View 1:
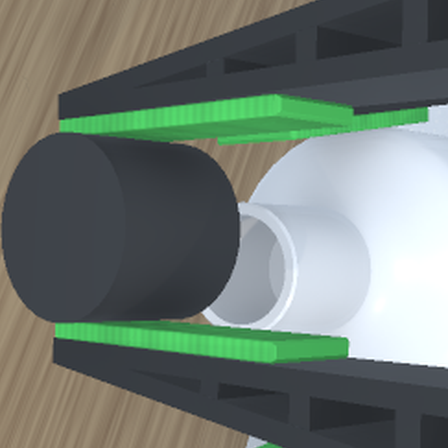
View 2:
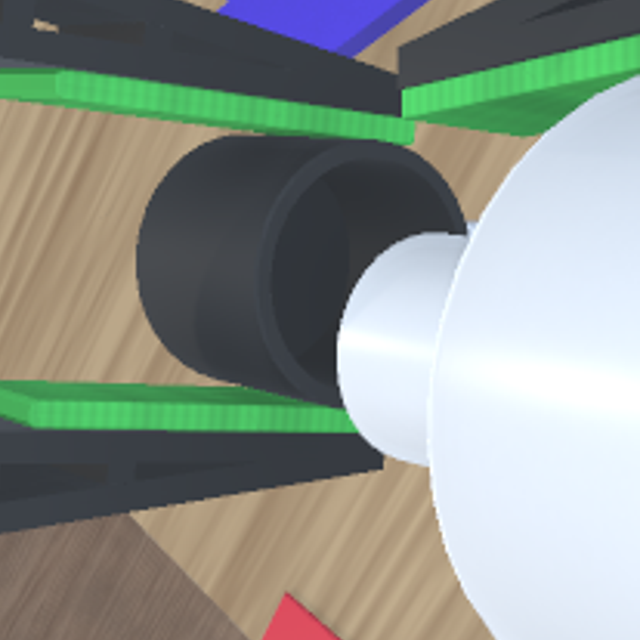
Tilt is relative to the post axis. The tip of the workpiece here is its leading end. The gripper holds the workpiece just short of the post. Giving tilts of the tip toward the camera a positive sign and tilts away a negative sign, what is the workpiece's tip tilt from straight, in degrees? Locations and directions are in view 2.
+2°
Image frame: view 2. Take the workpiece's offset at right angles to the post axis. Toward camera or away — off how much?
2.1 mm away from the camera.
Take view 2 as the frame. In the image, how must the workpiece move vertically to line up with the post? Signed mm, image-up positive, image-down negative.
-5.3 mm
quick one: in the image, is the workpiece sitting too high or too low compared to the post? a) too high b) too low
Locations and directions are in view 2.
a
